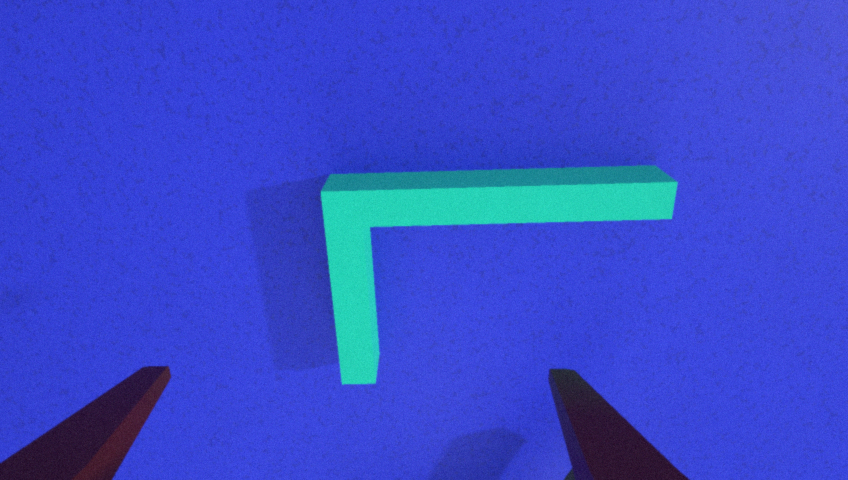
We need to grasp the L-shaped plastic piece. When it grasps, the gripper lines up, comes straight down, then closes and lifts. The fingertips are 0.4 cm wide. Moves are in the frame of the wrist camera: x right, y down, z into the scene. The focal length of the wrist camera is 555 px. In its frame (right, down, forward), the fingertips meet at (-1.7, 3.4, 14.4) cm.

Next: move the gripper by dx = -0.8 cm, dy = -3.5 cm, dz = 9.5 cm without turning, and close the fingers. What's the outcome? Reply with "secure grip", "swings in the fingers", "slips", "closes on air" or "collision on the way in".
closes on air

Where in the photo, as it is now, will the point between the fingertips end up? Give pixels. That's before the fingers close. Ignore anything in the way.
(366, 237)

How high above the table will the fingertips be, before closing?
3.2 cm
